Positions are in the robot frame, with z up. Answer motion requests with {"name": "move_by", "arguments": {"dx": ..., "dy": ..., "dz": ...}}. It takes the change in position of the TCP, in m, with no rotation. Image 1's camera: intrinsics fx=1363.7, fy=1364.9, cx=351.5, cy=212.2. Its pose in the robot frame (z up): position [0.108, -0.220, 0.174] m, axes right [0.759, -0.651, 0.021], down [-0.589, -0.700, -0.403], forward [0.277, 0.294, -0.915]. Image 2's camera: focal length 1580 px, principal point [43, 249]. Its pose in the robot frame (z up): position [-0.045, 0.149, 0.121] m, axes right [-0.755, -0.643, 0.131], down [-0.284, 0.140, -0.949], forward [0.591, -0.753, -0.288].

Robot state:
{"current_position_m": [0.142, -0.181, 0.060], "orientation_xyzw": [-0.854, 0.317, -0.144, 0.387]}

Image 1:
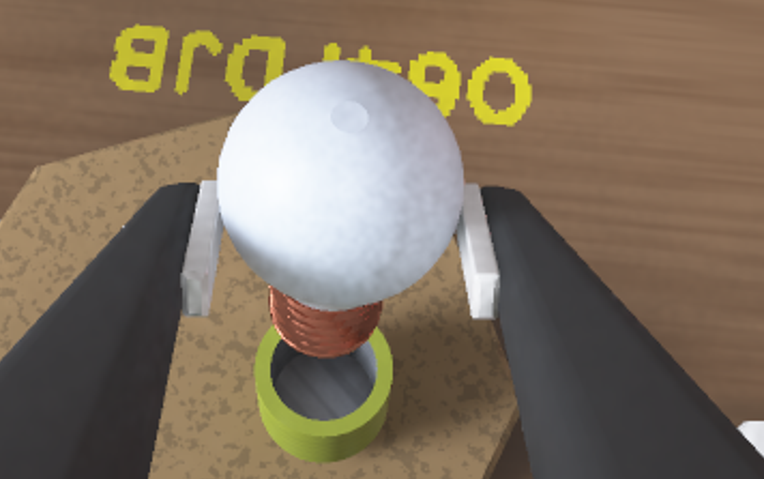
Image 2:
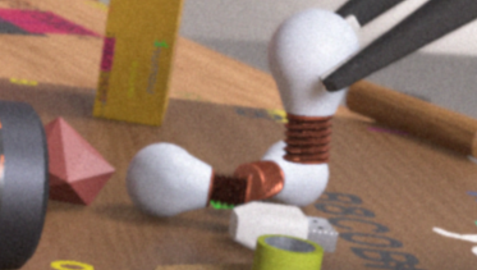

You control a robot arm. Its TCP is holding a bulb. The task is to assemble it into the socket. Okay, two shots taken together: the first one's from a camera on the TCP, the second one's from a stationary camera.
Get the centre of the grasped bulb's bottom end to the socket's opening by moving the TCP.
{"name": "move_by", "arguments": {"dx": 0.000, "dy": 0.000, "dz": -0.021}}

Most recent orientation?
[-0.854, 0.317, -0.144, 0.387]
